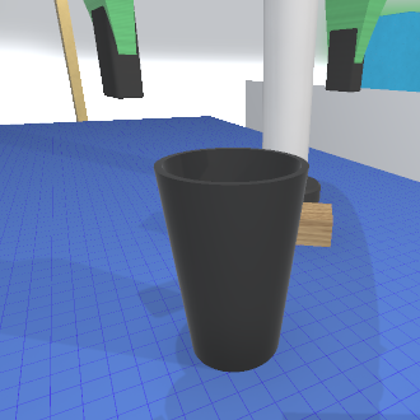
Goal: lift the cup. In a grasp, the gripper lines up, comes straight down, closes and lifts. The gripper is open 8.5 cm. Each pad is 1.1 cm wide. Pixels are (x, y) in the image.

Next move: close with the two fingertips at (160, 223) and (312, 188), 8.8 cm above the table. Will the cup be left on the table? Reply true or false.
false
